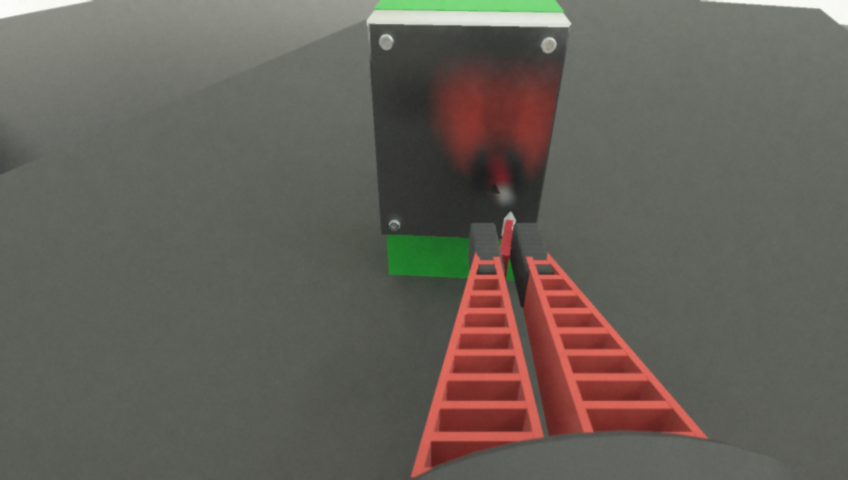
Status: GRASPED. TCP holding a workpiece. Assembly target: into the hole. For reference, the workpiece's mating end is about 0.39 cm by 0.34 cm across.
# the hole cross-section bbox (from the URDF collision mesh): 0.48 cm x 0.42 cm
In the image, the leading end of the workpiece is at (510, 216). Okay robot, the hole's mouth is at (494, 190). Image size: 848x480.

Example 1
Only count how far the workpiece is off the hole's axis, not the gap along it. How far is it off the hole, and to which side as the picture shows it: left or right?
4.5 mm to the right

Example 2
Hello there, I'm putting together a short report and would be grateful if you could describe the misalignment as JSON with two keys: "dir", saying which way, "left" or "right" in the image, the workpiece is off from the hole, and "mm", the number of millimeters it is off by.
{"dir": "right", "mm": 4.5}

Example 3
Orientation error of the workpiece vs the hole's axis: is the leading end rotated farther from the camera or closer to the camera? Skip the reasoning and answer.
Farther

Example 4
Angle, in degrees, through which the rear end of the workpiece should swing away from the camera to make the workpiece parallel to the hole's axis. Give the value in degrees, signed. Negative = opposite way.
2

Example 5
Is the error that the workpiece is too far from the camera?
Yes

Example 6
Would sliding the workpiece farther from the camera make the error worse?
Yes

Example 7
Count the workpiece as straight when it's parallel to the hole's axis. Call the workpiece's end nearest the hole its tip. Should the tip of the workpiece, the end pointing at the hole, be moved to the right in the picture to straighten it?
No

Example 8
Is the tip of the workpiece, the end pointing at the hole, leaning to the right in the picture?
Yes

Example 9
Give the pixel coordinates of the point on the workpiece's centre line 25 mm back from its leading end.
(503, 260)

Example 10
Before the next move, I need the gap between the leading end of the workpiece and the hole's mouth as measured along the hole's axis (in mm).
4.9 mm

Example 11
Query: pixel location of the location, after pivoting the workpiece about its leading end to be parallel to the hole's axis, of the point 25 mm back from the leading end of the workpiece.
(516, 261)

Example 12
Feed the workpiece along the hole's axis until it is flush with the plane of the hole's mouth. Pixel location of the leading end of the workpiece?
(509, 208)
